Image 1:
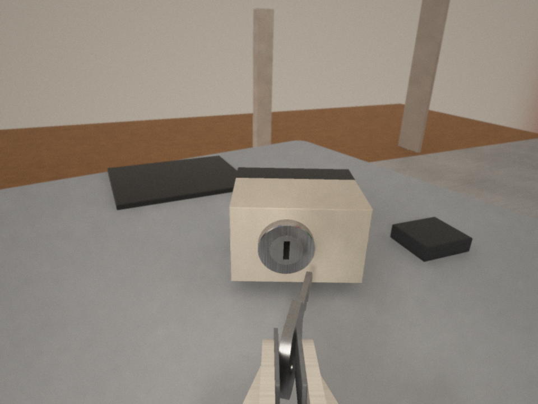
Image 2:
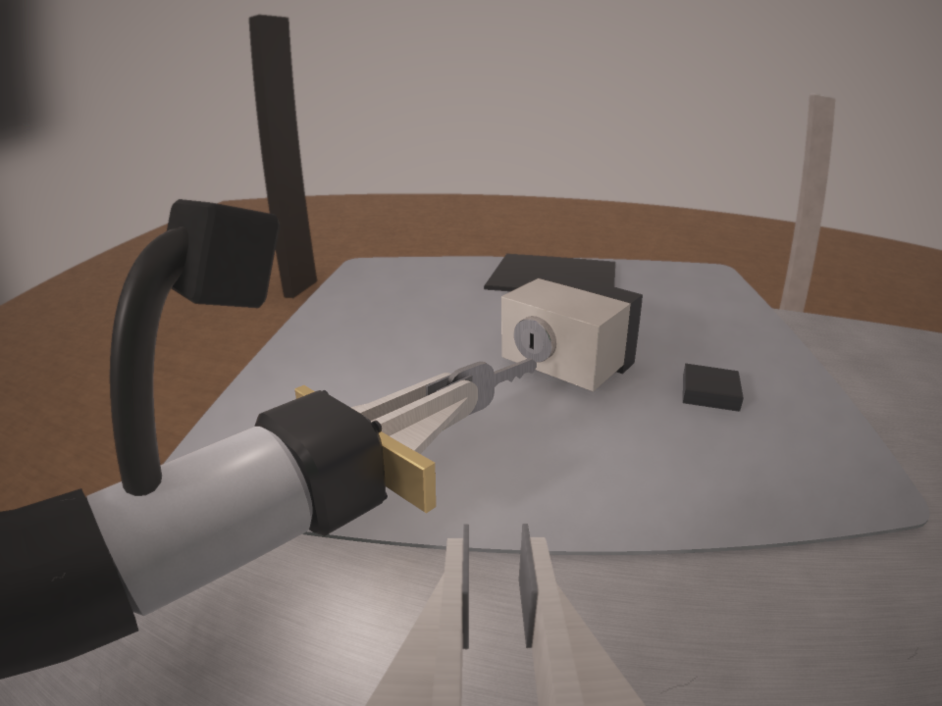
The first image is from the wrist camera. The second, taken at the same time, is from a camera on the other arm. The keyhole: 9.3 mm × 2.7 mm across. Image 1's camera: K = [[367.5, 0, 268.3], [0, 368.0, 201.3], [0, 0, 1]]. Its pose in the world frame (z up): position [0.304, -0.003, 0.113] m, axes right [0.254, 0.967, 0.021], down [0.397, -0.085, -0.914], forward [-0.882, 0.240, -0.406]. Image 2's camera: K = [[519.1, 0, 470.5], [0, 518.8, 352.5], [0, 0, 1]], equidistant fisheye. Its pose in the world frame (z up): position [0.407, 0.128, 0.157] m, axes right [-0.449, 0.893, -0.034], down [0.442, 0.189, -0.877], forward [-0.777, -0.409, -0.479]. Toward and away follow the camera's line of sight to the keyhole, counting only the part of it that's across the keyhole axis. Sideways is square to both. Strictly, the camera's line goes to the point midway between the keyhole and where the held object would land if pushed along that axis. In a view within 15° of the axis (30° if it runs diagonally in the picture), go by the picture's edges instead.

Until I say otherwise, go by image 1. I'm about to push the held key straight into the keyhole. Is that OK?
No. Swing the held key's back end 14 deg right and 3 deg farther from the camera, pivoting on its leading end. Shift the held key 8.5 mm left and 7.9 mm closer to the camera. Then slide it straight in.

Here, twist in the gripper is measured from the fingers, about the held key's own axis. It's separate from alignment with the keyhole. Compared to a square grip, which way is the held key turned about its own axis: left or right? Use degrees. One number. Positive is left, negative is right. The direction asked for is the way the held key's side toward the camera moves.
0
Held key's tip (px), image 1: (309, 276)
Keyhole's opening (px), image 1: (286, 250)
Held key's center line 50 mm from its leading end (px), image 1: (285, 369)
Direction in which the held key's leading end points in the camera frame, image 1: [0.25, -0.38, 0.89]
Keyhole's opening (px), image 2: (531, 341)
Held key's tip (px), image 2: (535, 364)
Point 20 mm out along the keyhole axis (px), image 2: (509, 355)
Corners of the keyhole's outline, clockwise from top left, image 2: (529, 332), (534, 334), (533, 349), (529, 348)
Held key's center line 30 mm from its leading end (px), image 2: (489, 382)
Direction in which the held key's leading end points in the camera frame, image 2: [0.83, -0.29, 0.48]
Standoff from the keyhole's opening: 10.2 mm
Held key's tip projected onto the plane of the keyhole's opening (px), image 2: (546, 356)
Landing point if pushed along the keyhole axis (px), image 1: (307, 263)

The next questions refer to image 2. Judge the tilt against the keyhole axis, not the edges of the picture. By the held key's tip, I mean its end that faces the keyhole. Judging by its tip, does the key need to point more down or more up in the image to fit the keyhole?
up

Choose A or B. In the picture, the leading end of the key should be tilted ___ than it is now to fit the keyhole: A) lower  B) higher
B

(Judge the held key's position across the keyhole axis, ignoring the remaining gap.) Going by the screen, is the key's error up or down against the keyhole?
The error is down on the screen.

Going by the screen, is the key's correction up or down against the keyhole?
The correction is up on the screen.
